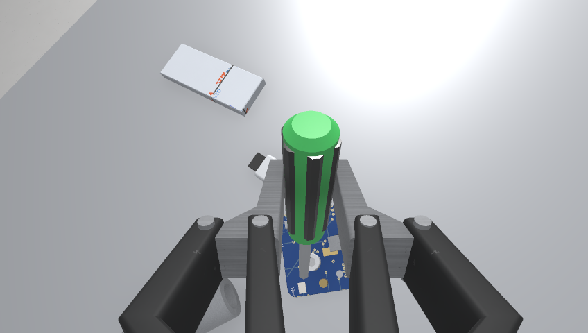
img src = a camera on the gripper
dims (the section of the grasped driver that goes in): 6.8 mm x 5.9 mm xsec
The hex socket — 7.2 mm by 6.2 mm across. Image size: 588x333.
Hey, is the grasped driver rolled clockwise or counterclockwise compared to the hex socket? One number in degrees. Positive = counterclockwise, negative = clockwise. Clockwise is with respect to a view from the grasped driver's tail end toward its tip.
-7

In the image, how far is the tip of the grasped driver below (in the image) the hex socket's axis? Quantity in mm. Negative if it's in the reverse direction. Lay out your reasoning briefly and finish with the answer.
Tip at (303, 274), hex socket at (311, 262)
Gap along the axis ≈ 8.3 mm
Pushed straight in, it lands at (305, 274)
Its miss has a component of 12.1 px down in the image
Scale that way ≈ 1.5 px/mm
Offset = 12.1 / 1.5 = 8.1 mm
Final answer: 8.1

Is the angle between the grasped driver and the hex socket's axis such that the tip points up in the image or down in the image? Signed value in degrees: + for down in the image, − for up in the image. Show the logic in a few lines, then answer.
Tip at (303, 274)
50 mm back along its center line: (305, 242)
If it were straight, that would be at (289, 276)
The difference has a component of 34.1 px up in the image
At about 1.96 px/mm, that's 34.1 / 1.96 = 17.4 mm
Its tail end leans asin(17.4 / 50) = 20° that way, so its tip points down in the image
Final answer: 20

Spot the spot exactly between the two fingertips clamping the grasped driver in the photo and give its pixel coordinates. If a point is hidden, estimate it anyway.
(308, 176)

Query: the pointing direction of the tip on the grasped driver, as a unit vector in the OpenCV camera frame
[0.00, 0.63, 0.78]

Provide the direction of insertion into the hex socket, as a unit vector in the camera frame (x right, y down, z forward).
[0.17, 0.31, 0.93]

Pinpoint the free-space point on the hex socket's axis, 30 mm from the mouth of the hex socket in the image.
(304, 261)

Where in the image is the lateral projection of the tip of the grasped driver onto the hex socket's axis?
(309, 261)

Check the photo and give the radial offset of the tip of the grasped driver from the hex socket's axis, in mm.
9.0
